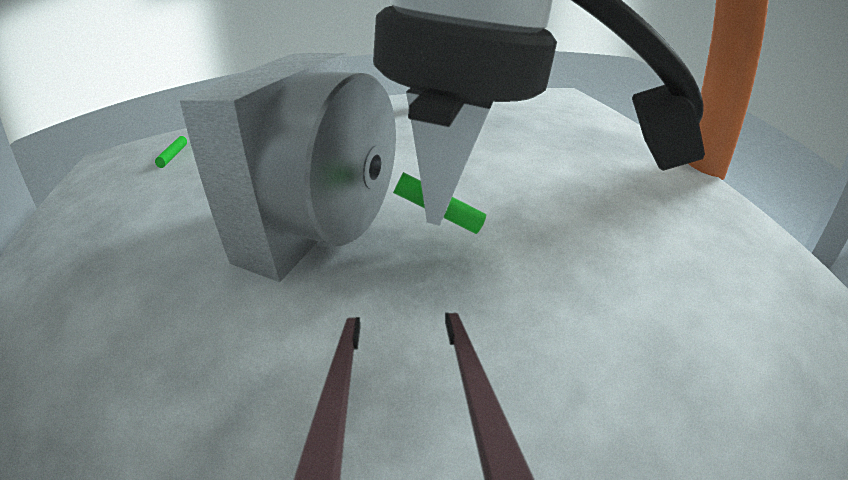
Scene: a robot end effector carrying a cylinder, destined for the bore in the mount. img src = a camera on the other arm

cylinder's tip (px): x=397, y=182
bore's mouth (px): x=375, y=167
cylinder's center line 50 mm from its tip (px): x=478, y=222
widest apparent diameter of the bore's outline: 26 px
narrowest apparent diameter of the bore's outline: 11 px
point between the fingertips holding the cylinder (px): x=439, y=211
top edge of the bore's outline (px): x=377, y=154
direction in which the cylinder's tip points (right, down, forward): [-0.89, -0.44, -0.12]
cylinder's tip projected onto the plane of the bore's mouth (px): x=375, y=178
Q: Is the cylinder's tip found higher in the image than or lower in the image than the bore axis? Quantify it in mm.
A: lower, 6 mm
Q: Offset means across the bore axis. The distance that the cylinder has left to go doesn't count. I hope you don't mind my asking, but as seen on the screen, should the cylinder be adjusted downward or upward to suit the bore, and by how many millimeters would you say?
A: Upward, 6 mm
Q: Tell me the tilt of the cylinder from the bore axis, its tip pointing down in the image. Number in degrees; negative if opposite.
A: -16
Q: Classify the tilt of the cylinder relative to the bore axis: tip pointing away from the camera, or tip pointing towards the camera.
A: towards
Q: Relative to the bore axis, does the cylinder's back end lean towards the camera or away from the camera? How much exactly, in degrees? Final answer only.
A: away, 22°
